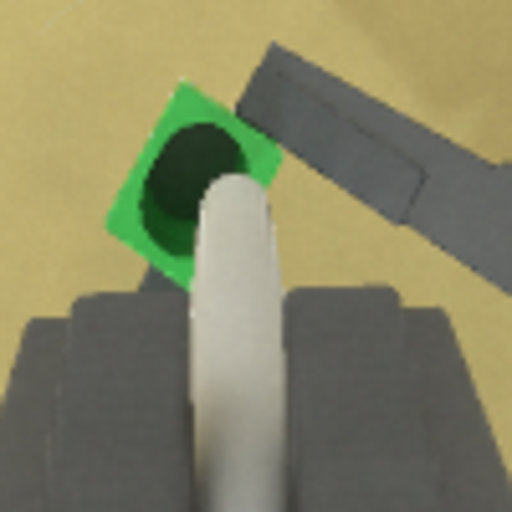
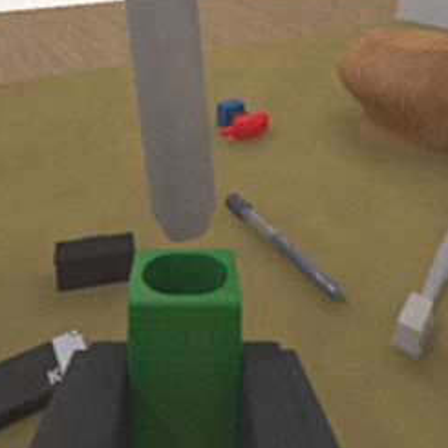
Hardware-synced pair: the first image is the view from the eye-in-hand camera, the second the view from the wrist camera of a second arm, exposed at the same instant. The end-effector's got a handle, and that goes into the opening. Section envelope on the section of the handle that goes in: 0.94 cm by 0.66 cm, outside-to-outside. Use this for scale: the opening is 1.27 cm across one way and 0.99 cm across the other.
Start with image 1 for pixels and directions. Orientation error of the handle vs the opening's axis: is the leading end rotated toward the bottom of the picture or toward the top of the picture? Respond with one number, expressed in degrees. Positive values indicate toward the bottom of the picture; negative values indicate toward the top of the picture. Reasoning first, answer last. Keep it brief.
Leading end at [233, 220]
50 mm back along its center line: [238, 408]
If it were straight, that would be at [259, 309]
The difference has a component of 99.8 px toward the bottom of the picture
At about 19.44 px/mm, that's 99.8 / 19.44 = 5.1 mm
Its back end leans asin(5.1 / 50) = 6° that way, so its leading end points toward the top of the picture
=> -6
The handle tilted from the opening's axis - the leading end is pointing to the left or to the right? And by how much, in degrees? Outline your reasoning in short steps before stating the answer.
Leading end at [233, 220]
50 mm back along its center line: [238, 408]
If it were straight, that would be at [259, 309]
The difference has a component of 21.4 px to the left
At about 16.15 px/mm, that's 21.4 / 16.15 = 1.3 mm
Its back end leans asin(1.3 / 50) = 1° that way, so its leading end points to the right
=> right, 1°
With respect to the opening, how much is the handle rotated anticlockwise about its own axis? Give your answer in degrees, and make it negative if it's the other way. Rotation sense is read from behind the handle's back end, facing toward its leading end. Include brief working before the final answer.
Across its leading end, its midline runs from [213, 216] to [253, 224]
Matched to the opening, that would run from [215, 207] to [250, 232]
So it's rolled about 22° anticlockwise
=> 22
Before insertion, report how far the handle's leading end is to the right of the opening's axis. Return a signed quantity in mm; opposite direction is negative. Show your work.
Leading end at [233, 220], opening at [194, 189]
Gap along the axis ≈ 8.9 mm
Pushed straight in, it lands at [230, 210]
Its miss has a component of 35.7 px to the right
Scale that way ≈ 9.68 px/mm
Offset = 35.7 / 9.68 = 3.7 mm
=> 3.7
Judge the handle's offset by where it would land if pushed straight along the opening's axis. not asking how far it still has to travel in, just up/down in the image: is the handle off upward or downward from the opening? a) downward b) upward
a
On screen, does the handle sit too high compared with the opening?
No
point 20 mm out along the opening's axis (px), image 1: [196, 209]
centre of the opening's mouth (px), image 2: [184, 272]
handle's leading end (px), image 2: [187, 231]
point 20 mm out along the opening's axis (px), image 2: [184, 142]
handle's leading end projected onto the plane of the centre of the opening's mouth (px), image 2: [187, 291]
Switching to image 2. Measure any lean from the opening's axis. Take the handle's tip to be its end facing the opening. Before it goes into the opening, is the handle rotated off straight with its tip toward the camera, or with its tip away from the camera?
It's rotated with its tip away from the camera.
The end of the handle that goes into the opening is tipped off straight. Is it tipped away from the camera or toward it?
away
